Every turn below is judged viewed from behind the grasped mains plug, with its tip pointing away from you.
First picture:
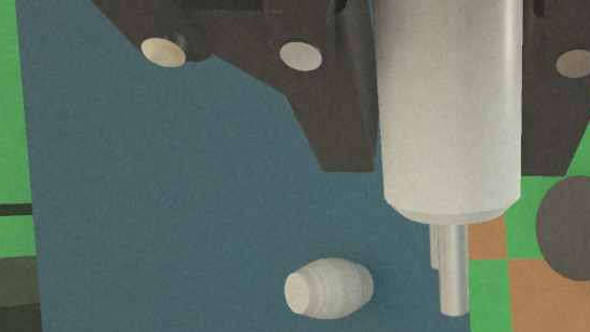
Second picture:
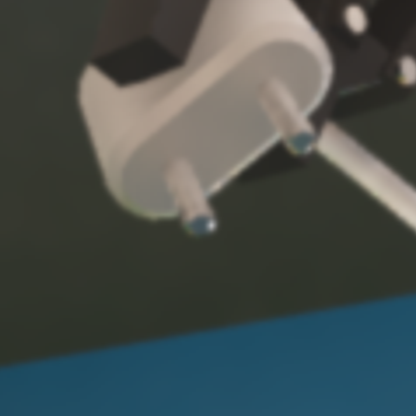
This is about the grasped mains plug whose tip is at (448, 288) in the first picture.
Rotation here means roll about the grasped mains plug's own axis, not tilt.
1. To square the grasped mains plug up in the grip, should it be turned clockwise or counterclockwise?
clockwise

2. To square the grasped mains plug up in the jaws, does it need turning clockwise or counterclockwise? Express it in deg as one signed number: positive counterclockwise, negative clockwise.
-6.9
